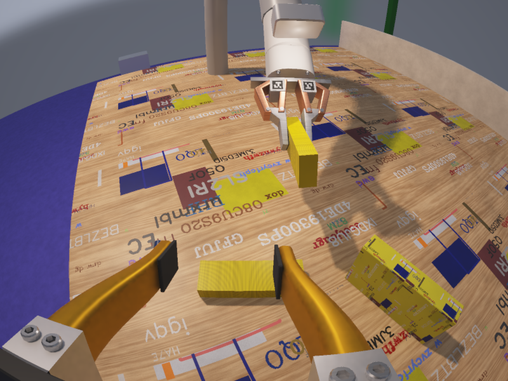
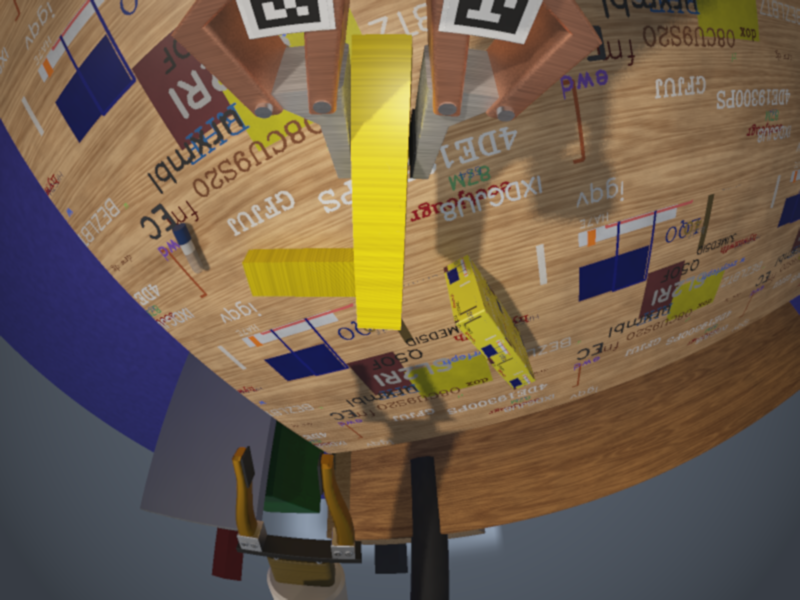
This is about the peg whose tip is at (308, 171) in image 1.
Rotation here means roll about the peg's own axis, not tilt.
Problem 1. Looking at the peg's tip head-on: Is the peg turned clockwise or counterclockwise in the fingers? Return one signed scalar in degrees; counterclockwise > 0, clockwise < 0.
5

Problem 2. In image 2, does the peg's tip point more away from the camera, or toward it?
away

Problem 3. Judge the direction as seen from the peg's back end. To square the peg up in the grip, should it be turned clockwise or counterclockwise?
counterclockwise
